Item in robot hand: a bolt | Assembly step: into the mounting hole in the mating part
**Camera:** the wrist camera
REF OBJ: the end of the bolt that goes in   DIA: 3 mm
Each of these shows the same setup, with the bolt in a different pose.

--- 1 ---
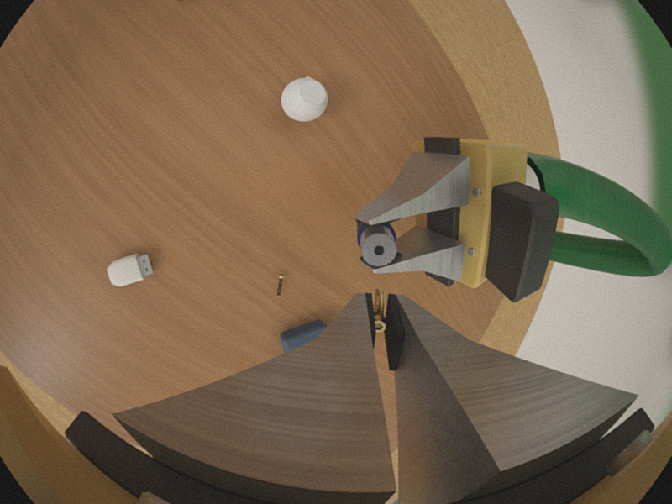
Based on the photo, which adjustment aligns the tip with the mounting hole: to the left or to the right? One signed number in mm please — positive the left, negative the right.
-3

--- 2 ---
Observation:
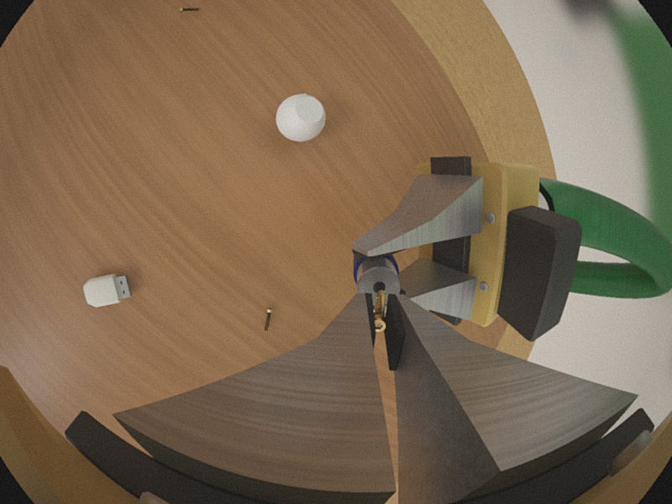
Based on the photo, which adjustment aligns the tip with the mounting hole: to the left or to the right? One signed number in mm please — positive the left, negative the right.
0

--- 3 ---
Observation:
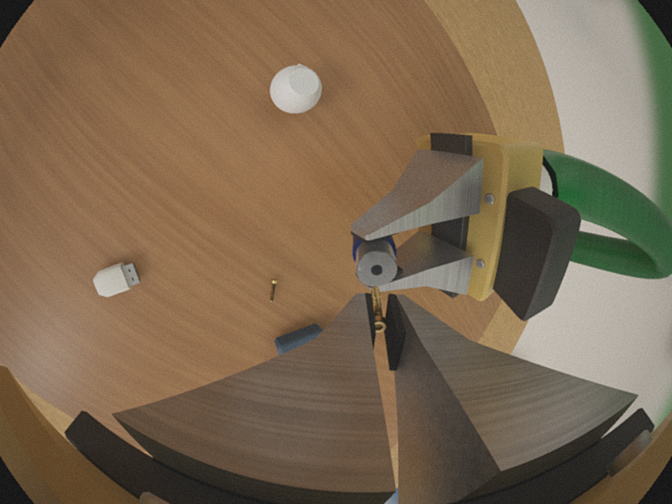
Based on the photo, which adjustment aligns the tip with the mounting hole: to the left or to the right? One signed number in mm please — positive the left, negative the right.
-1
